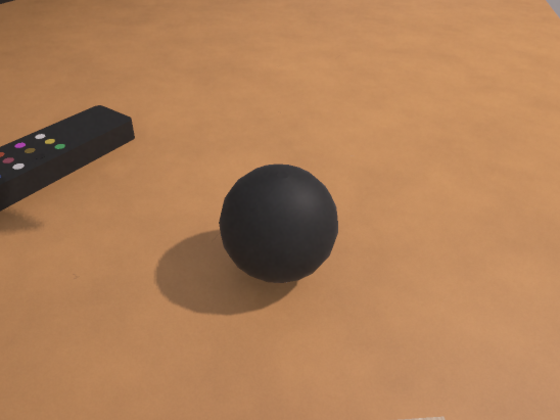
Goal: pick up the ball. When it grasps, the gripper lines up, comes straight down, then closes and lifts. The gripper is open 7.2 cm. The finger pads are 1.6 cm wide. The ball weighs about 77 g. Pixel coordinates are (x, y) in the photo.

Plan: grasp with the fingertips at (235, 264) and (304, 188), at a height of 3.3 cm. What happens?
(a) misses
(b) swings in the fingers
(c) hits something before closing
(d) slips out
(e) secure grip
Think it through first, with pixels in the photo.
Way in: clear.
The fingers overlap it by 3.0 cm from their tips.
Width at the pads: 6.2 cm
Once gripped, the pads press on it about 5° from head-on.
Weight: about 77 g
Center of mass: (278, 223), 0.2 cm horizontally from the middle of where it's gripped
The pads can hold that.
Answer: e
